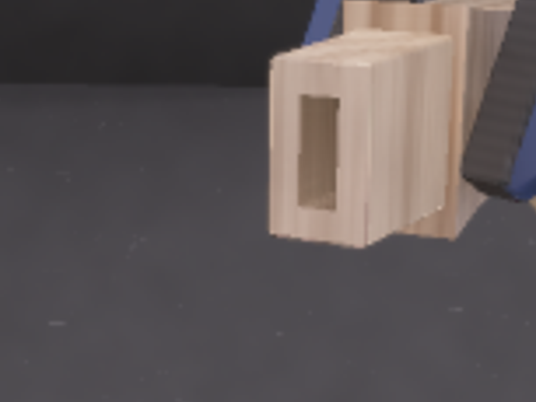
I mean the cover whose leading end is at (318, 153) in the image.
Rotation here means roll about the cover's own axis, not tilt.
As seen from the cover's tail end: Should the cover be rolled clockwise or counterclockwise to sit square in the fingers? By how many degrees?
6 degrees counterclockwise
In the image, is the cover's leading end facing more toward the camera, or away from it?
toward
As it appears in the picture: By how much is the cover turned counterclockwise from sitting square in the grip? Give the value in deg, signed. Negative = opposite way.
6
